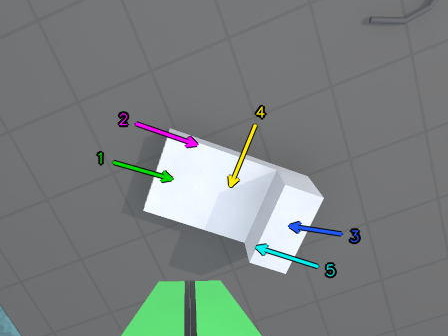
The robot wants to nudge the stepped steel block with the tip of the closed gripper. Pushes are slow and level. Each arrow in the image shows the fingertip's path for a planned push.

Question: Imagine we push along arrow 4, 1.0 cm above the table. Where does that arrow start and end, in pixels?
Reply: From [255, 125] to [230, 185]

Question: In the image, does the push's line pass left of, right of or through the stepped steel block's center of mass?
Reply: Left of it

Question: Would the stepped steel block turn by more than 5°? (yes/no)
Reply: yes
